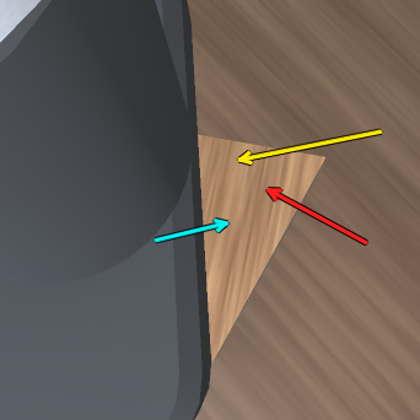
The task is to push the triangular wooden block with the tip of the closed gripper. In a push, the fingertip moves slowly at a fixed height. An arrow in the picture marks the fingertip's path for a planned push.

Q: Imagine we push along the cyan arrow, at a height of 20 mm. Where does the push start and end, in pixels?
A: From [156, 240] to [226, 223]

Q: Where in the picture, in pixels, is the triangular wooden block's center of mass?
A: [242, 220]

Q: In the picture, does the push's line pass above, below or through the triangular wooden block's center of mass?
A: Through it

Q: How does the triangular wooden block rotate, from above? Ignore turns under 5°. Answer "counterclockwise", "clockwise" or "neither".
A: neither
